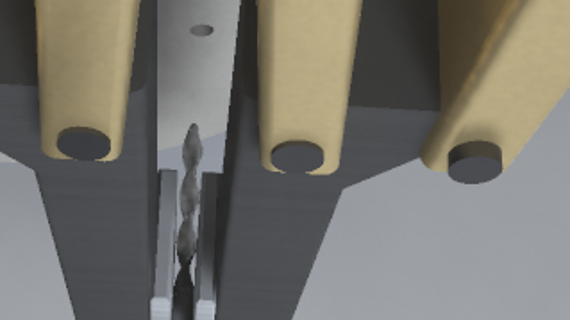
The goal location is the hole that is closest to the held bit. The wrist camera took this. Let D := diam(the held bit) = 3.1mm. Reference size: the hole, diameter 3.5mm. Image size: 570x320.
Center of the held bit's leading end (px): (194, 129)
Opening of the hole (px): (201, 30)
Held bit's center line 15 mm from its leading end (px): (188, 218)
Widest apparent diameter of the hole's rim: 24 px
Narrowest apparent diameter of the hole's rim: 12 px
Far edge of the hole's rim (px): (202, 36)
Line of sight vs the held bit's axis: 55 degrees
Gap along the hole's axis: 14.5 mm
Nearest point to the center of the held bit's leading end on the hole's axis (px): (204, 123)
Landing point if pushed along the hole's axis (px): (191, 37)

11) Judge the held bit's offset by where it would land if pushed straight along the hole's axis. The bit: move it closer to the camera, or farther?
Closer

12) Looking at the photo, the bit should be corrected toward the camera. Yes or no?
Yes

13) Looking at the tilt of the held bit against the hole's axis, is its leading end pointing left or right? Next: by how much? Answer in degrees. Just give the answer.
4 degrees right

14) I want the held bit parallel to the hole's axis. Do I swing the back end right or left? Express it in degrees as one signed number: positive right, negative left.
+4

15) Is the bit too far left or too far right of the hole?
left

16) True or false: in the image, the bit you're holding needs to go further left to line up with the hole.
False

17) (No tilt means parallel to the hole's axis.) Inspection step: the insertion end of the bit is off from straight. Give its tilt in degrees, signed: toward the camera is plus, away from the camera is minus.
-12°
